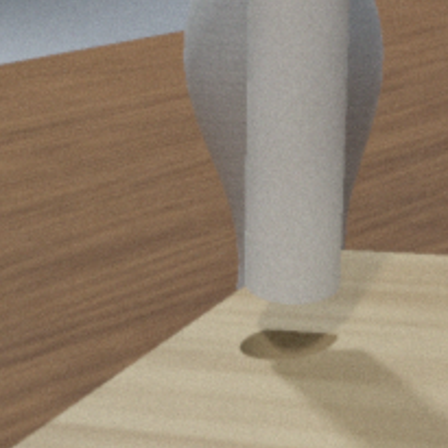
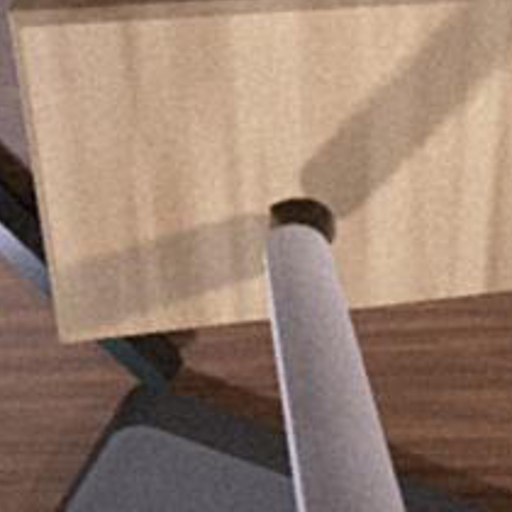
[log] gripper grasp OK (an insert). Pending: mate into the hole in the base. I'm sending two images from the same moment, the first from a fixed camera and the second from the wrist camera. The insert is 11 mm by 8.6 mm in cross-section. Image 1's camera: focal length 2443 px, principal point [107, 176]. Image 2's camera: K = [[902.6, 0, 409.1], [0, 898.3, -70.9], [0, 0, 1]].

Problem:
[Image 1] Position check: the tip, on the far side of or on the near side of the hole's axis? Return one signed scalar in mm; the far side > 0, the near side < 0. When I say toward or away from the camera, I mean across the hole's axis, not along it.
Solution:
0.5

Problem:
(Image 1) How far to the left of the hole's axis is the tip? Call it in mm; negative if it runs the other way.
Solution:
-1.3

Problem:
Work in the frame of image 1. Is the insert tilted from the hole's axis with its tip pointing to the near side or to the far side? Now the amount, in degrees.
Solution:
far side, 8°

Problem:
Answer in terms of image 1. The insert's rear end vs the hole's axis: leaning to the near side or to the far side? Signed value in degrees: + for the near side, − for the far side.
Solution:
8

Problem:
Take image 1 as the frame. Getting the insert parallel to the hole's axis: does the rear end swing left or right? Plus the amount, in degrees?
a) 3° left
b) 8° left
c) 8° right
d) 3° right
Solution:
b

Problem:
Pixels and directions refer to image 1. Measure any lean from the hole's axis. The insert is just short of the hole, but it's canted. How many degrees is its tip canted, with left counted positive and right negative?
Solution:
+8°
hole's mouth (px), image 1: [288, 341]
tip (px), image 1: [292, 282]
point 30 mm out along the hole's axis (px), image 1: [256, 92]
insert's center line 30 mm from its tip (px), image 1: [298, 39]
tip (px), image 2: [289, 263]
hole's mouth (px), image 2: [294, 231]
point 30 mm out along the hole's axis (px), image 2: [312, 421]
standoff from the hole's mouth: 7.0 mm
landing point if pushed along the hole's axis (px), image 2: [286, 227]
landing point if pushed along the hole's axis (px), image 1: [299, 338]

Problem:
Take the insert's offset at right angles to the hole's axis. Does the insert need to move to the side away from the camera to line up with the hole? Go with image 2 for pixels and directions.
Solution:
Yes

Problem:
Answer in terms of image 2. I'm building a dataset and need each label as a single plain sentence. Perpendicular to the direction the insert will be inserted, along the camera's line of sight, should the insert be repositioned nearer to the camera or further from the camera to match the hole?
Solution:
It should be repositioned further from the camera.

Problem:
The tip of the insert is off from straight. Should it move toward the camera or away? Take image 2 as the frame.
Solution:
toward
